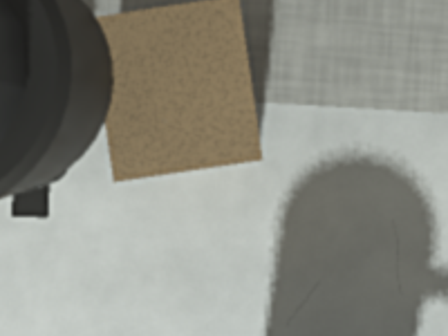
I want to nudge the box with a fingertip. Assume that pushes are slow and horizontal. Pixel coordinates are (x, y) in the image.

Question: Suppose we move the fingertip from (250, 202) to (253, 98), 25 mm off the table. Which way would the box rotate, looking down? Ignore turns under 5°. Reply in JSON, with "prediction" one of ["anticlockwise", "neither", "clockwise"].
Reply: {"prediction": "anticlockwise"}
